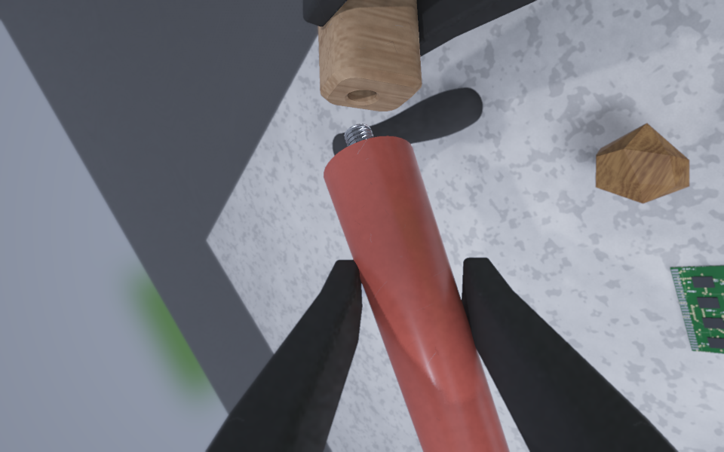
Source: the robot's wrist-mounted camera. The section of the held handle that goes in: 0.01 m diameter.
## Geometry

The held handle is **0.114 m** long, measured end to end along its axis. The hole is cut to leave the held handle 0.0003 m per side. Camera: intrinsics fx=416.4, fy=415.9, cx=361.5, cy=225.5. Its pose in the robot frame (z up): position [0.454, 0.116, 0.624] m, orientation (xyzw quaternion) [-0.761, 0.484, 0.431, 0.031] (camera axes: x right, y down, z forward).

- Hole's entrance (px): [362, 98]
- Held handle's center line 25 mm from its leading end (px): [377, 192]
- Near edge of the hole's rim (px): [361, 91]
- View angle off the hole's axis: 65.2°
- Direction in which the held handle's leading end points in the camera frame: [-0.27, -0.88, 0.39]
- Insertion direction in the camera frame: [-0.04, -0.99, 0.14]
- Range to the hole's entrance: 15.5 cm
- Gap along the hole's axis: 12 mm
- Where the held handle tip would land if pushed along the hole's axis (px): [355, 98]

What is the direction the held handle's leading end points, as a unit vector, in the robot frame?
[0.38, 0.84, -0.38]

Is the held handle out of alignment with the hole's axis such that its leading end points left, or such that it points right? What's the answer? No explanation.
Left

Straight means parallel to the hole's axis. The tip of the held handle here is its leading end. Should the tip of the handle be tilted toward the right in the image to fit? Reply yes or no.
yes

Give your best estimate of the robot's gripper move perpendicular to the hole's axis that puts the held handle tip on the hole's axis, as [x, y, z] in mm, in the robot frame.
[0.8, -1.7, -1.3]

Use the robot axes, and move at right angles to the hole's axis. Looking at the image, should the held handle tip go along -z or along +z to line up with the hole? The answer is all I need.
-z

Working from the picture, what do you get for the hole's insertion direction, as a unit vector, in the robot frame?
[0.66, 0.62, -0.42]

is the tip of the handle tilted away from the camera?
yes

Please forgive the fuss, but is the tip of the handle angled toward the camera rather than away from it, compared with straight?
No
